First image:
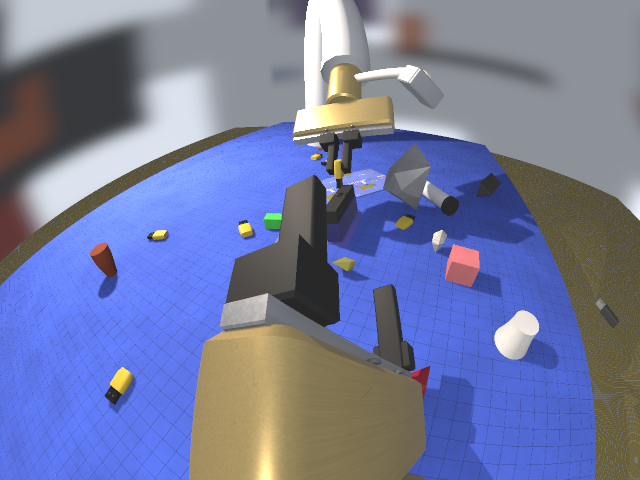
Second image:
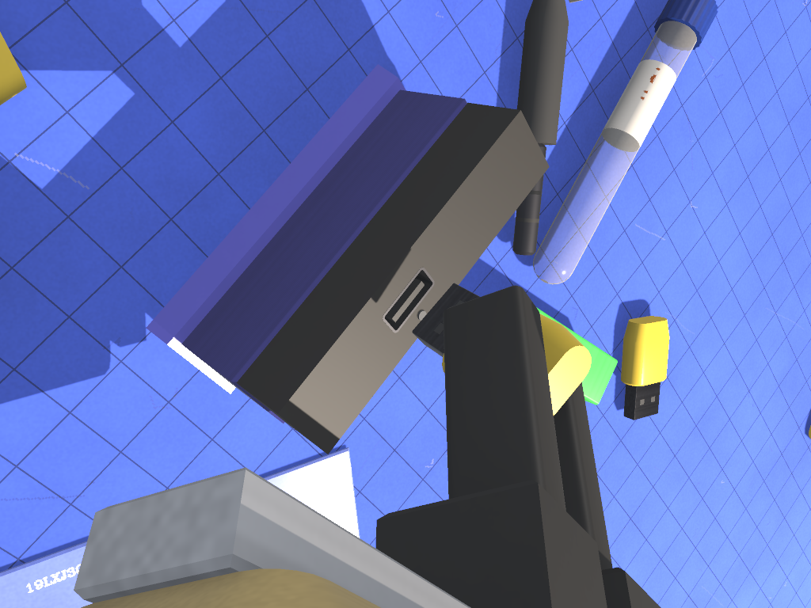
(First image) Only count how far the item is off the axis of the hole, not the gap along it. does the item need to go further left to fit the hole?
yes
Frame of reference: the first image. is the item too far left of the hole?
no
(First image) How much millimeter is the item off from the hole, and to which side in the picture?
1.3 mm to the right
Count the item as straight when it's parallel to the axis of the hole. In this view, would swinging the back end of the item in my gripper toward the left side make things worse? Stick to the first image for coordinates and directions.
No
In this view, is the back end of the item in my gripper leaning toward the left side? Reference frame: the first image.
No
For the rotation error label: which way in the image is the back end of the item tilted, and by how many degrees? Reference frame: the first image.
Right, 7°
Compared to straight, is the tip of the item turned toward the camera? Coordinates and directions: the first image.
Yes
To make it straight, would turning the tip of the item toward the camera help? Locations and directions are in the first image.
No
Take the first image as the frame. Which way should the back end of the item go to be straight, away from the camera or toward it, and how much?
Toward the camera, 5 degrees.
